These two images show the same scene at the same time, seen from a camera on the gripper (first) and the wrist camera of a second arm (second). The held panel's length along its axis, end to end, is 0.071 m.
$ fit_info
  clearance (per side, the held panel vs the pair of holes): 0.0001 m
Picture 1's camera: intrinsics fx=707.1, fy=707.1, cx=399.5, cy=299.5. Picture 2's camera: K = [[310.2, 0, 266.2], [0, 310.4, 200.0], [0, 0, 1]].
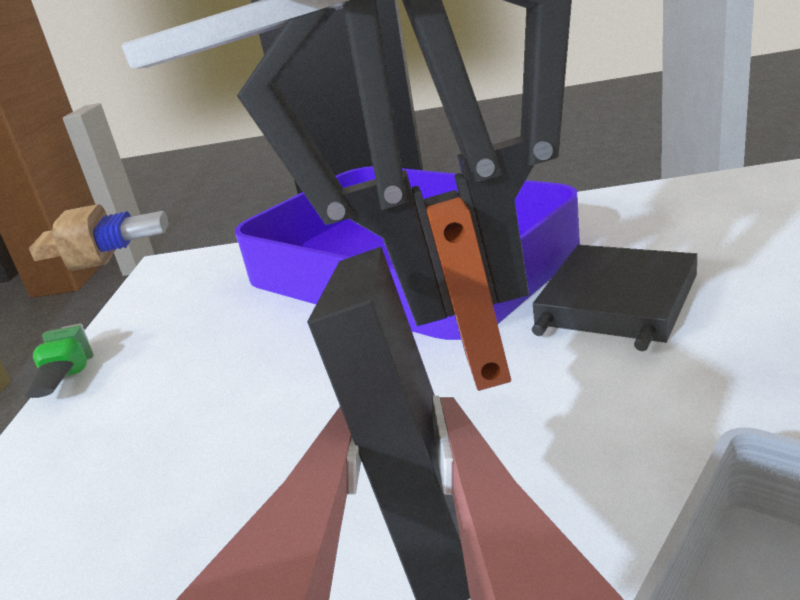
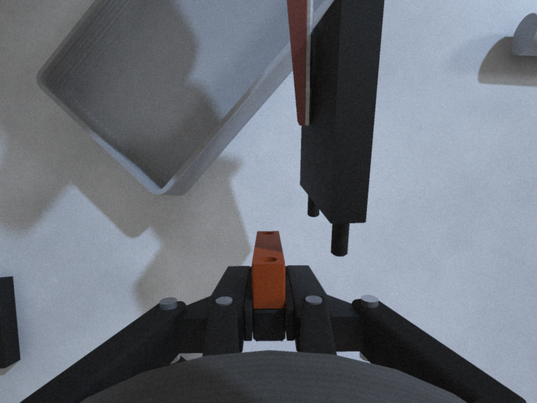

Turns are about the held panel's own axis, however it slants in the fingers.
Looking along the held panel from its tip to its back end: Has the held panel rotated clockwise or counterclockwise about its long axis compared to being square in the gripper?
Clockwise
